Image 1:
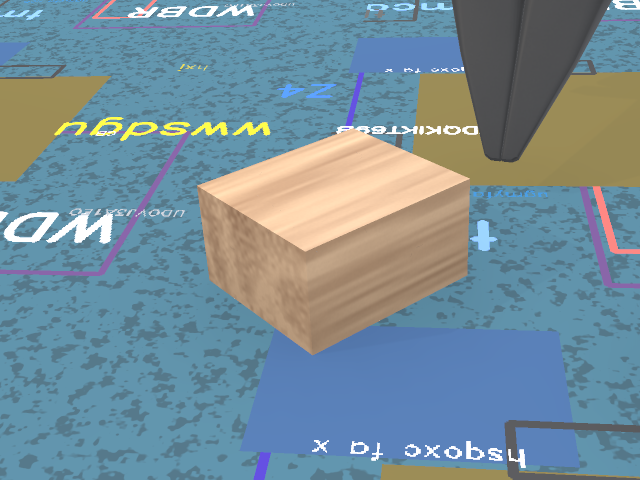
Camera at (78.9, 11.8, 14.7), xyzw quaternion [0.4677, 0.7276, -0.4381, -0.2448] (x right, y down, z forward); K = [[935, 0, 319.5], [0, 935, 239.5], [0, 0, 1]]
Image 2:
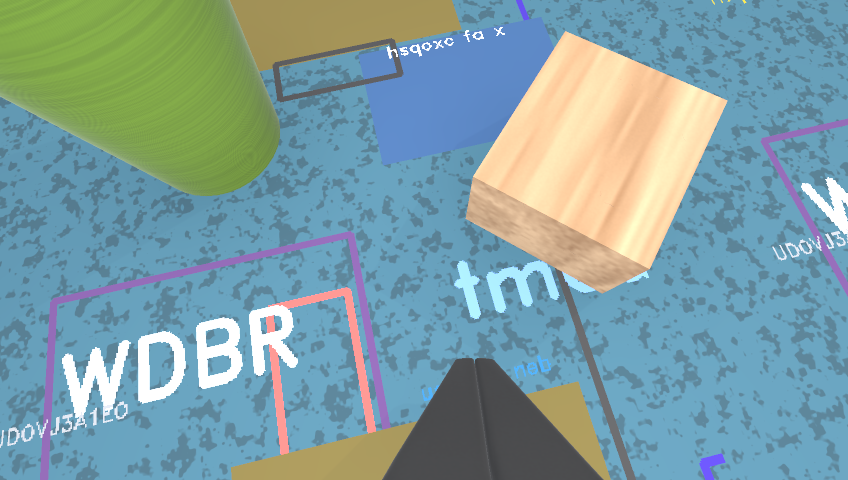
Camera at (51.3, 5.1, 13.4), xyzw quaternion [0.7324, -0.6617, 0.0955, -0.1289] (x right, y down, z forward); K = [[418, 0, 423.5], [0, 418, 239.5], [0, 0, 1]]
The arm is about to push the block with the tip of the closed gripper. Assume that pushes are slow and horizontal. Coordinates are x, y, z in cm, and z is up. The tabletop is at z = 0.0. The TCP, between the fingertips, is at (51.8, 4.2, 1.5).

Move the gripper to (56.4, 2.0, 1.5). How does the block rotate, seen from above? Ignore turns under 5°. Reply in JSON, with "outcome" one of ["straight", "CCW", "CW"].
{"outcome": "straight"}

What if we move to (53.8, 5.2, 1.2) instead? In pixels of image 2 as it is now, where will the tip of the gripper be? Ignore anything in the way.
(443, 290)
